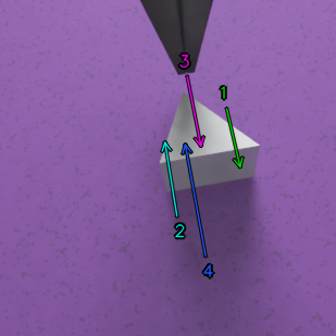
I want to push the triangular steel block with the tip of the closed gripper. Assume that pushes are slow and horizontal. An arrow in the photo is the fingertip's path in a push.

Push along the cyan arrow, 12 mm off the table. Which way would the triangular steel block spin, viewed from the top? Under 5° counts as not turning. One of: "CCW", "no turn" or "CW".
CW
